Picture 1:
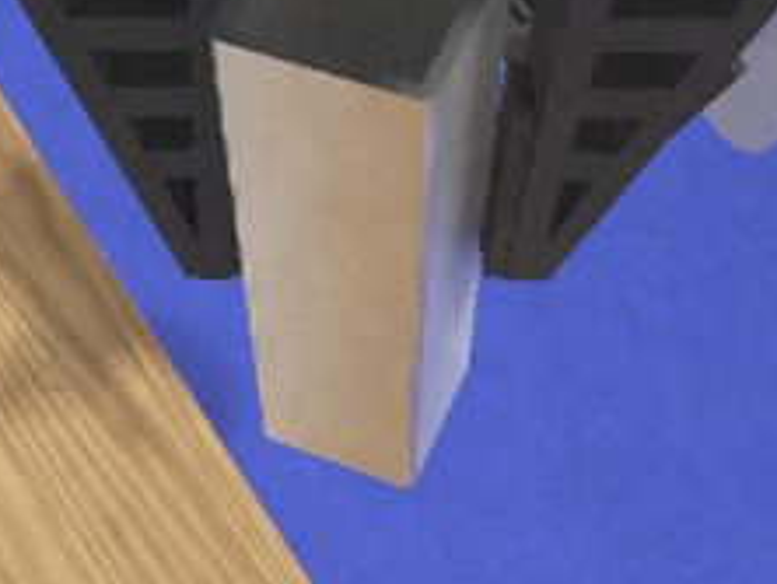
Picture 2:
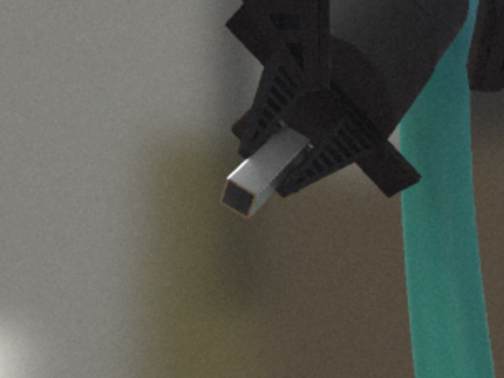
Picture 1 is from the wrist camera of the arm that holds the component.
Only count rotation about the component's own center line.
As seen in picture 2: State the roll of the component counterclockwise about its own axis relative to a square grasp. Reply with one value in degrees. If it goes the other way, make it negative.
24

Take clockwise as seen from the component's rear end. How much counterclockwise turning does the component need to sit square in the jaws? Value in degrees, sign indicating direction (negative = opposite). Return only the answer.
24

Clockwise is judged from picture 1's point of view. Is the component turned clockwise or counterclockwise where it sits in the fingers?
clockwise
